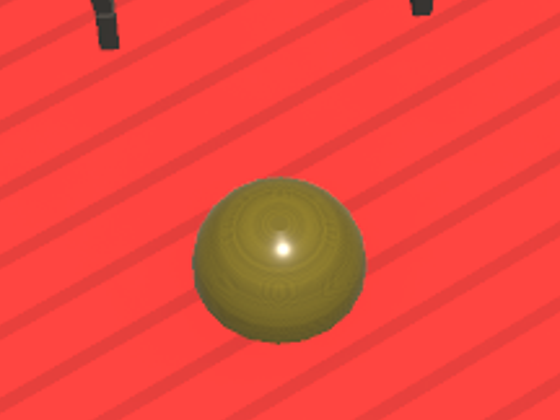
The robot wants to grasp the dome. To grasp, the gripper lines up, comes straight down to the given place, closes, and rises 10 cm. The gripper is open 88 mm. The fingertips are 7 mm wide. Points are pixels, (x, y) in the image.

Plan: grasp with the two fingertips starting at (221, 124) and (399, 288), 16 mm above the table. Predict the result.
It slips out of the fingers as they lift.
